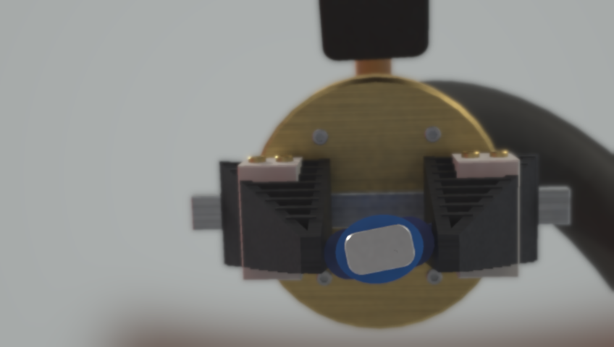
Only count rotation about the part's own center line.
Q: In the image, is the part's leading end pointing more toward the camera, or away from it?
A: toward

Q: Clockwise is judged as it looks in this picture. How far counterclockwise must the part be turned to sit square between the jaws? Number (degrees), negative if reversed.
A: -10
